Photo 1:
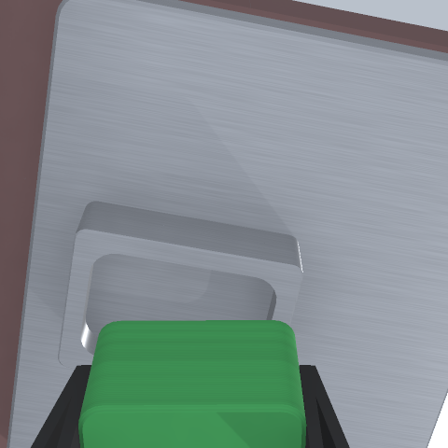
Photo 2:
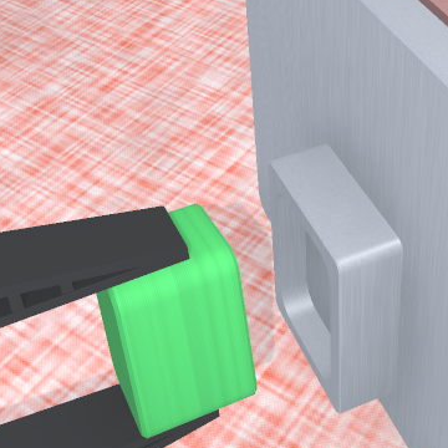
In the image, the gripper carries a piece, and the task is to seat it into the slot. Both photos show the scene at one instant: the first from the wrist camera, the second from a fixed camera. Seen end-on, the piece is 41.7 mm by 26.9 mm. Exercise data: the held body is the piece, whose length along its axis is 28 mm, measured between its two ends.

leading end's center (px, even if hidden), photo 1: x=197, y=369
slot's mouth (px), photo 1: x=177, y=318
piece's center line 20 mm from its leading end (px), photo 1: x=194, y=435
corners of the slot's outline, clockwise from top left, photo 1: x=93, y=249, x=281, y=281, x=255, y=383, x=77, y=354
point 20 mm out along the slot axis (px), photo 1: x=171, y=370
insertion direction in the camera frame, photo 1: [0.00, -0.39, 0.92]
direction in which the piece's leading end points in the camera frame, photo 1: [-0.01, -0.42, 0.91]
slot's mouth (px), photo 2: x=303, y=288
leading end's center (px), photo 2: x=227, y=297
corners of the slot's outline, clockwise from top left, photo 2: x=275, y=183, x=329, y=267, x=330, y=392, x=281, y=305
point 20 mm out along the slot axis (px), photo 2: x=226, y=316
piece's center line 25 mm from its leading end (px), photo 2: x=124, y=335
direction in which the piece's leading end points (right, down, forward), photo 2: [0.91, -0.26, 0.31]
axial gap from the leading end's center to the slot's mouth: 1.89 cm
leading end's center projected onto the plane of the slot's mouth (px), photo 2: x=301, y=270
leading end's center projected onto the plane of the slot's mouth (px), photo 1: x=200, y=320
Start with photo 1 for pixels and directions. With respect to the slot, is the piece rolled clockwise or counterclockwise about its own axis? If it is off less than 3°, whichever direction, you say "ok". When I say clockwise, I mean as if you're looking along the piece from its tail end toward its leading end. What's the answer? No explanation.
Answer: counterclockwise
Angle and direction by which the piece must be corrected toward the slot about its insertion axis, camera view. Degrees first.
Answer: 11.2° clockwise
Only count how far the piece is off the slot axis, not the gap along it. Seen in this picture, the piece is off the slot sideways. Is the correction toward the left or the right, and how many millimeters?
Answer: Toward the left, 5.6 mm
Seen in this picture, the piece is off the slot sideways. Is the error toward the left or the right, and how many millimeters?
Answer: Toward the right, 5.6 mm
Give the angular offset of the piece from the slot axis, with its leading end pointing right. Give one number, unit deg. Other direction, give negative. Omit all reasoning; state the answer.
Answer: -0.7
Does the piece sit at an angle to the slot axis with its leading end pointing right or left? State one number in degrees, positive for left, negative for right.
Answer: 0.7
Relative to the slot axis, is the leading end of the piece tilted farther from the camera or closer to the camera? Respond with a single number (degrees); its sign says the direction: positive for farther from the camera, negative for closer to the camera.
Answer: -1.7
